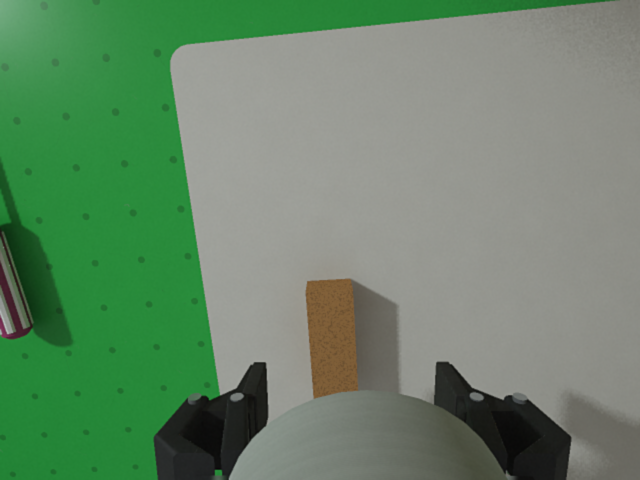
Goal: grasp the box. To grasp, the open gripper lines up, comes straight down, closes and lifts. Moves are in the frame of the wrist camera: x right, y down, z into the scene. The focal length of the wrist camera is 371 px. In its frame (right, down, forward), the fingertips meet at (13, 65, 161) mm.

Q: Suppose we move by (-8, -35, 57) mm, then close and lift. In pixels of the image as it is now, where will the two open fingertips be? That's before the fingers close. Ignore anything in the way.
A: (267, 290) and (390, 289)

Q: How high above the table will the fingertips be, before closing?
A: 7 mm

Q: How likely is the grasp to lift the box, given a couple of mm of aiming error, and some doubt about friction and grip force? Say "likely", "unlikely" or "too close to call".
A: likely
